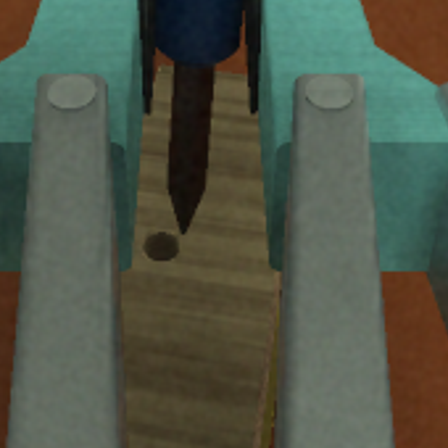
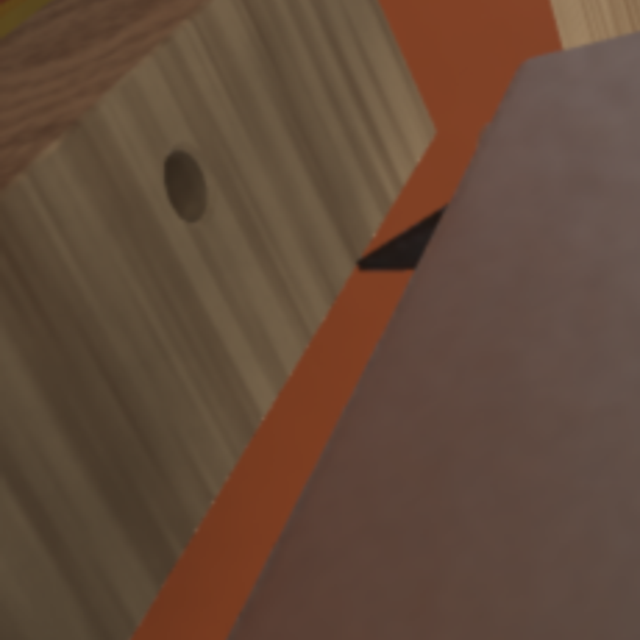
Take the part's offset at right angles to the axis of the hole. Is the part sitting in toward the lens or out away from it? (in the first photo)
in

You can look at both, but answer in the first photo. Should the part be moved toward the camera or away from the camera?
away from the camera

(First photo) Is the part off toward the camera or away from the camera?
toward the camera

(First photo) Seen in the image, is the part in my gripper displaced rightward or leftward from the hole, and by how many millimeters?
Rightward, 3.5 mm

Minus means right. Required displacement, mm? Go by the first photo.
3.5 mm

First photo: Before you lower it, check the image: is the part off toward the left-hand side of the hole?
No

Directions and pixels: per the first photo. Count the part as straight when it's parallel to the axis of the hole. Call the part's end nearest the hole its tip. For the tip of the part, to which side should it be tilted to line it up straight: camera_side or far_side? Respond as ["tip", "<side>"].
["tip", "far_side"]

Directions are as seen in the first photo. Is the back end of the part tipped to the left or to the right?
right
